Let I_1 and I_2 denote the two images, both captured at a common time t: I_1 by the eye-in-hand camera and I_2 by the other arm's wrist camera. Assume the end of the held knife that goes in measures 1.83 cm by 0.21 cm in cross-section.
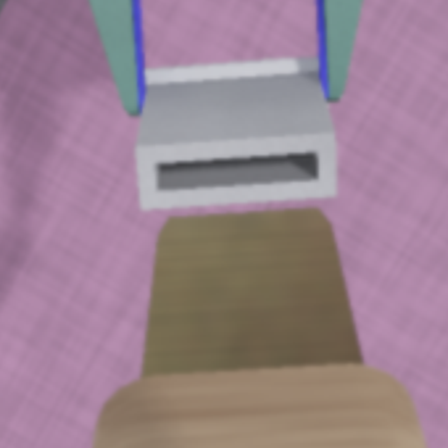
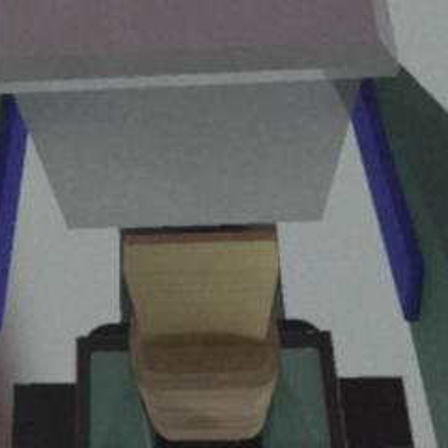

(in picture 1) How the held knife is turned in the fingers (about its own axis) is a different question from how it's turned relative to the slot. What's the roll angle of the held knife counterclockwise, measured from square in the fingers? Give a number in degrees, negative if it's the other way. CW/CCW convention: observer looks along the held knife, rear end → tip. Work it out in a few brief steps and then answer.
Across its tip, its midline runs from (168, 221) to (318, 211)
Square in the fingers, that would run from (168, 221) to (318, 211)
So it's rolled about 0°
=> 0

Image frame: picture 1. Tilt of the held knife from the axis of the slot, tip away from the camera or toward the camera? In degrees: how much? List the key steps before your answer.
If it were straight, the held knife would be seen about 18° from end-on
It's seen about 18° from end-on
Its rear end leans 18 - 18 = 0°
=> 0°
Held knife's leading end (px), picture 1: (243, 216)
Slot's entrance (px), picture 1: (236, 171)
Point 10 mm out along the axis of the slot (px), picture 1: (237, 196)
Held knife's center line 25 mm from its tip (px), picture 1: (247, 299)
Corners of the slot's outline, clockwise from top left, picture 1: (154, 162), (318, 151), (318, 180), (156, 191)
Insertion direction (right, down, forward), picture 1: [0.04, -0.49, 0.87]
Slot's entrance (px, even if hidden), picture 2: (191, 184)
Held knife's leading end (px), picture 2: (199, 238)
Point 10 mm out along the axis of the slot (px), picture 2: (192, 216)
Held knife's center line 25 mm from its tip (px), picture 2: (201, 293)
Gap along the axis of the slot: 17.6 mm
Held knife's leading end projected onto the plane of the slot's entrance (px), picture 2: (196, 184)
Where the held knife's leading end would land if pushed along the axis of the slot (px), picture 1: (241, 171)

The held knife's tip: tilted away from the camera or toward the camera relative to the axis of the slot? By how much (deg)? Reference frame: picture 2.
0°
